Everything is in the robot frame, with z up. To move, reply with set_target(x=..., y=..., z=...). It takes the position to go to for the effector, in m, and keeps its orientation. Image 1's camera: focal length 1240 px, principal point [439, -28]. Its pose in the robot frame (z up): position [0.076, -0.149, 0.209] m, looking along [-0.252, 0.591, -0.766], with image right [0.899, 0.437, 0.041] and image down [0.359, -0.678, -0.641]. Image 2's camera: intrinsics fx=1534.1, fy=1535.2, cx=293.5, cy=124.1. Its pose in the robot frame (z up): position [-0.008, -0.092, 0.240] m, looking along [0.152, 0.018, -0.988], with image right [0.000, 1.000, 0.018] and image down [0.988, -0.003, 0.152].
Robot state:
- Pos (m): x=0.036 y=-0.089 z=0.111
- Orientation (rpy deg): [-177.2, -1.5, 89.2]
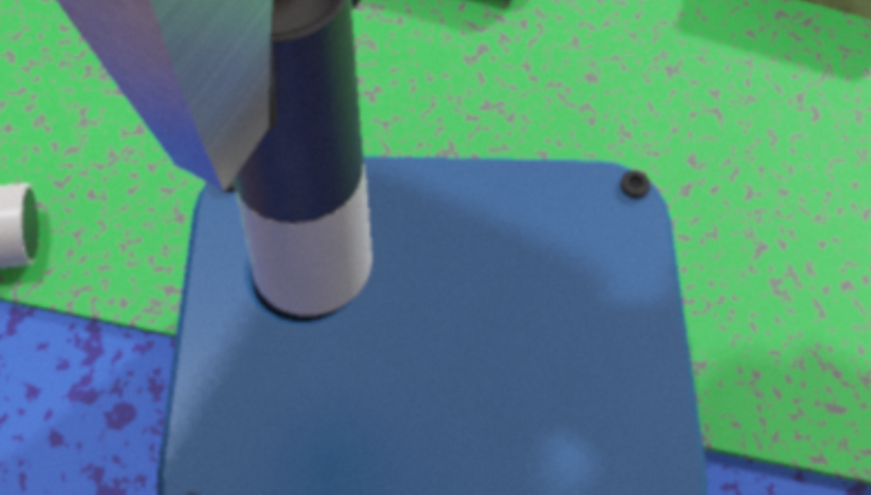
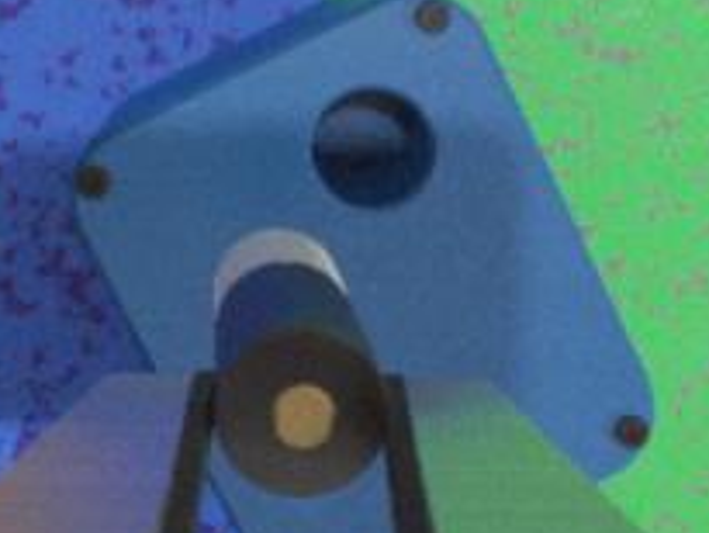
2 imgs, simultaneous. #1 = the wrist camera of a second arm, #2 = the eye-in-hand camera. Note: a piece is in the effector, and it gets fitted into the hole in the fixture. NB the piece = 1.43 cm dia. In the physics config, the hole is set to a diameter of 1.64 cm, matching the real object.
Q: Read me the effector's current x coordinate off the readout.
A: 0.036 m

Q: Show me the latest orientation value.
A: [-177.2, -1.5, 89.2]

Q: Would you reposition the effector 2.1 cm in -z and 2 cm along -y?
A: set_target(x=0.036, y=-0.109, z=0.090)
